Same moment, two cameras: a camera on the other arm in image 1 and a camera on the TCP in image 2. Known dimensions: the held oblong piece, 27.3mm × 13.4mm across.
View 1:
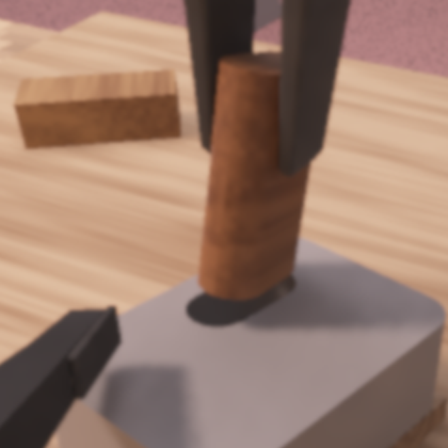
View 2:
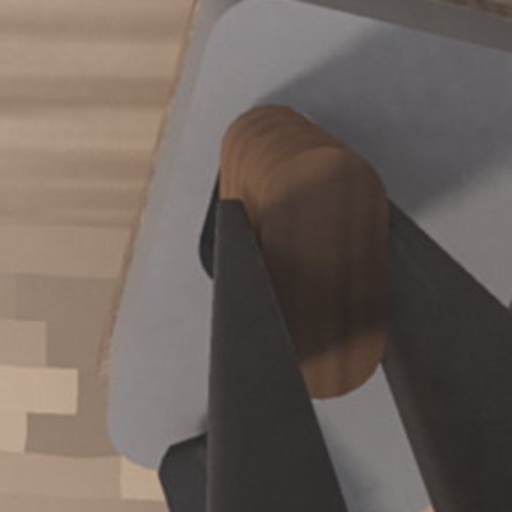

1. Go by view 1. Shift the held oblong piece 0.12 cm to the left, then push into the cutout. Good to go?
Not yet. Tilt the held oblong piece's tail end 8° to the left and 7° toward the viewer, pivoting on its tip. Roll it 14° clockwise, as seen from its tail end. Then make that move, and guide it straight in.
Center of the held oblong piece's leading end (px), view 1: (247,274)
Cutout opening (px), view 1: (242,295)
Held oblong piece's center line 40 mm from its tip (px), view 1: (273,83)
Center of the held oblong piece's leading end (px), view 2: (270,206)
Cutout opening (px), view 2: (261,201)
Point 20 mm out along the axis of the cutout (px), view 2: (273,255)
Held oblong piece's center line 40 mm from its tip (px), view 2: (318,267)
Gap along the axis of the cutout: 0.49 cm
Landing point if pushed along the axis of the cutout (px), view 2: (267,194)
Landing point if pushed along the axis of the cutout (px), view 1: (248,293)
